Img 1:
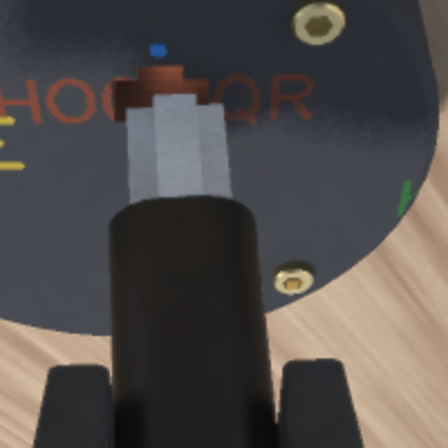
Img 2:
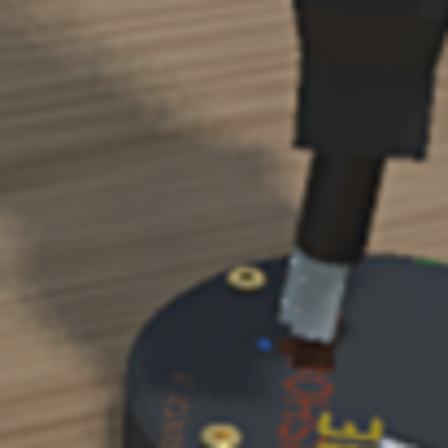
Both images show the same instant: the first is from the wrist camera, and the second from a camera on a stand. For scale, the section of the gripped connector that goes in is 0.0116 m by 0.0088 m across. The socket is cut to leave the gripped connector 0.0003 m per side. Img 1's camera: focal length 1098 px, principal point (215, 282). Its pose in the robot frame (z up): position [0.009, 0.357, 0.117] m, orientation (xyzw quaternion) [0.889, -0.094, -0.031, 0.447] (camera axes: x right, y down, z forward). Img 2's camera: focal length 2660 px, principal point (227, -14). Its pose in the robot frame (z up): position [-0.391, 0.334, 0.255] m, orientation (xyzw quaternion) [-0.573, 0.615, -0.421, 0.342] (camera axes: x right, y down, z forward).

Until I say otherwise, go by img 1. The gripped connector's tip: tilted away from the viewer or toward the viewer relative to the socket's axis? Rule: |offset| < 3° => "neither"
toward

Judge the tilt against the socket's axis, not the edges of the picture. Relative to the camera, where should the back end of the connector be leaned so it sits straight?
Toward the camera

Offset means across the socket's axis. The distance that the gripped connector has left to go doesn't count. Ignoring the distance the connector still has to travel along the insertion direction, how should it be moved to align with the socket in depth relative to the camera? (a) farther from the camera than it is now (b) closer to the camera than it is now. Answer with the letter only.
a

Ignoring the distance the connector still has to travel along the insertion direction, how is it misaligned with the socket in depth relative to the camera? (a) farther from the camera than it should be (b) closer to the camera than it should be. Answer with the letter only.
b

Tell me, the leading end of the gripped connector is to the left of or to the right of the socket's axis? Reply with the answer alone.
right
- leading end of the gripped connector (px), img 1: (175, 122)
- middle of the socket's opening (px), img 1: (160, 101)
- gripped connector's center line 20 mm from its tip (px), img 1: (184, 261)
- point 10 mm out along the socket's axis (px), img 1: (160, 159)
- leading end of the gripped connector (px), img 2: (313, 321)
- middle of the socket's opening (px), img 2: (314, 350)
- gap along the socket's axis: 4 mm
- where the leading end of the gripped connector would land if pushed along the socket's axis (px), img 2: (311, 344)
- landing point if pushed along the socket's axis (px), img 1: (175, 96)
